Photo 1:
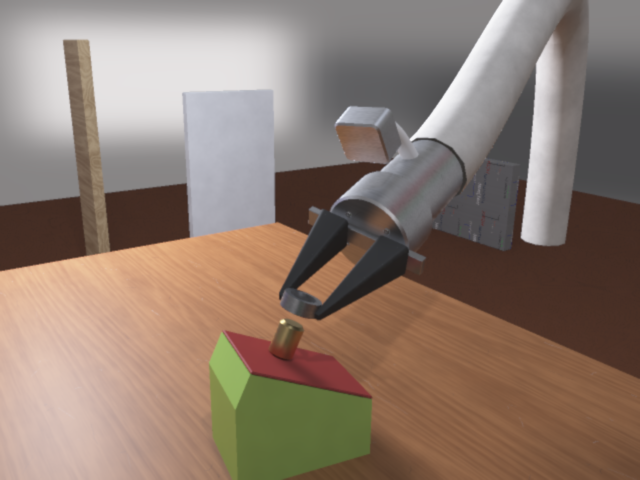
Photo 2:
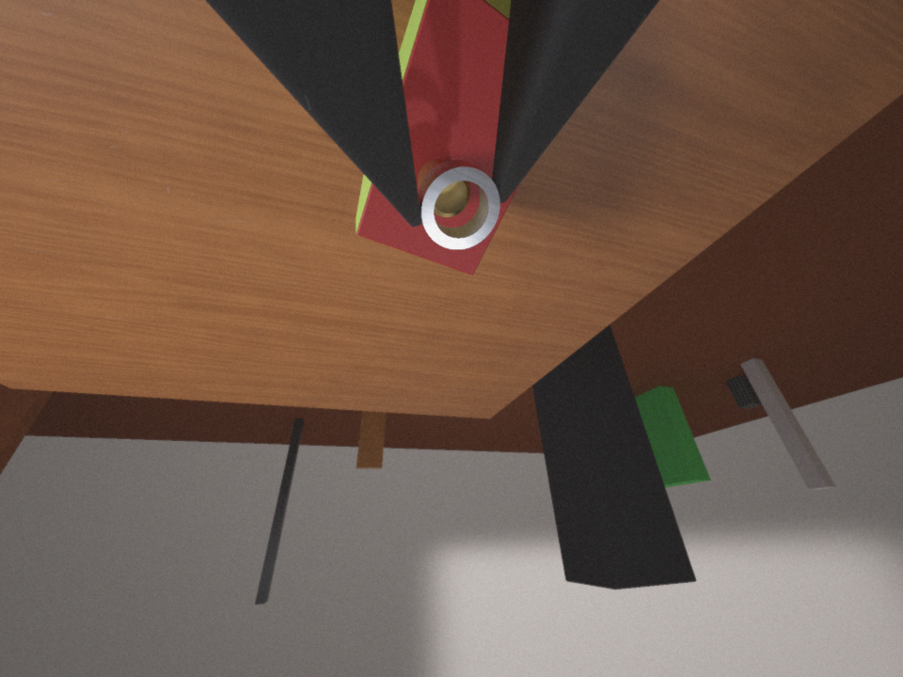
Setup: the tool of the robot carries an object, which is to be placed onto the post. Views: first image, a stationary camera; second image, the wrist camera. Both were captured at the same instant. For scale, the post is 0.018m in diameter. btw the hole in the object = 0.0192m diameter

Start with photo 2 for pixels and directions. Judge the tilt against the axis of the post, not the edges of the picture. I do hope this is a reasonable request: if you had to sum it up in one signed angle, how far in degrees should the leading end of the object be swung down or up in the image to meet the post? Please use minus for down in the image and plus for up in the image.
-3°

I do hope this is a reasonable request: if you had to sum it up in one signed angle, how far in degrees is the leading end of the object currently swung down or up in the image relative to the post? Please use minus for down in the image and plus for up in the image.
+3°

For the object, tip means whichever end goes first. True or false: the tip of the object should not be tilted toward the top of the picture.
True
